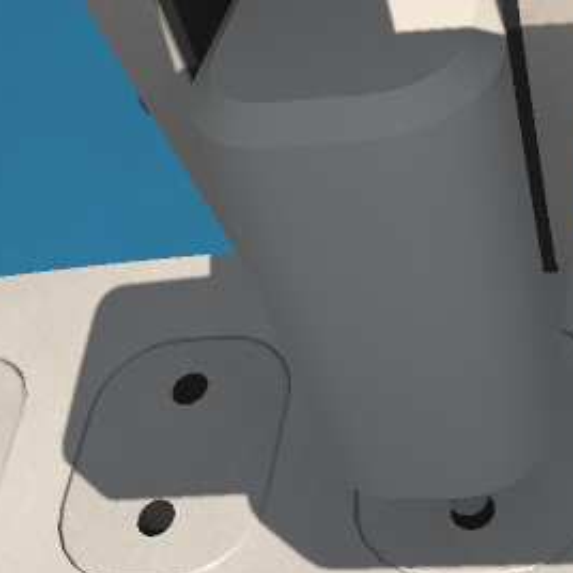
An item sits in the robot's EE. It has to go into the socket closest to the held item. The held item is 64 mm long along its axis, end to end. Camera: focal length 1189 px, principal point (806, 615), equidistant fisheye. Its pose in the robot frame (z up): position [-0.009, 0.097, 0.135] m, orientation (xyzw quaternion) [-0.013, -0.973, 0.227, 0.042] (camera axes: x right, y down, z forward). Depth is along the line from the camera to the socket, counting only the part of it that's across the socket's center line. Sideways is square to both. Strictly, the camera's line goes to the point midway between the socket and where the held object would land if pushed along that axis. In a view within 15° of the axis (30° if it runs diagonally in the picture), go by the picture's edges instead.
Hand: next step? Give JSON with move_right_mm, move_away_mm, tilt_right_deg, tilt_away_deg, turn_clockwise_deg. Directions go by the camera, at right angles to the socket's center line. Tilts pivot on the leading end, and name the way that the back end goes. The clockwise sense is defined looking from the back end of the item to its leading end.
{"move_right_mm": 0.1, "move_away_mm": -0.1, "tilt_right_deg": -1, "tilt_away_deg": 0, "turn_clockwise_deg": 0}

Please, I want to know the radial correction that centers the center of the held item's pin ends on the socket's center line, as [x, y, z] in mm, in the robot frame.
[-0.1, 0.1, 0.0]

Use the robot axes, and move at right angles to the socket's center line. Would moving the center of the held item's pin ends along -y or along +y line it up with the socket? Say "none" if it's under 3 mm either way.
none

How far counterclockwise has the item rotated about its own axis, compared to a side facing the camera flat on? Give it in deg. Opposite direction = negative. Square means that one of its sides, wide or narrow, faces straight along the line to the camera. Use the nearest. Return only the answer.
-17

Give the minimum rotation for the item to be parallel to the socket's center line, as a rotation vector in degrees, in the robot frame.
[0, 1, 0]

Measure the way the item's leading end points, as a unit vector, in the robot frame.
[0.01, 0.00, -1.00]
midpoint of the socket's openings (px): (481, 440)
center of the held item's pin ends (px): (477, 430)
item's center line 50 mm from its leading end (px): (399, 85)
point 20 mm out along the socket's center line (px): (452, 330)
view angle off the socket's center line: 36°
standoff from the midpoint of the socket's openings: 1.9 mm
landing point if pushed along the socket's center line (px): (480, 440)
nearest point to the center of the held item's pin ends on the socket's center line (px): (478, 431)
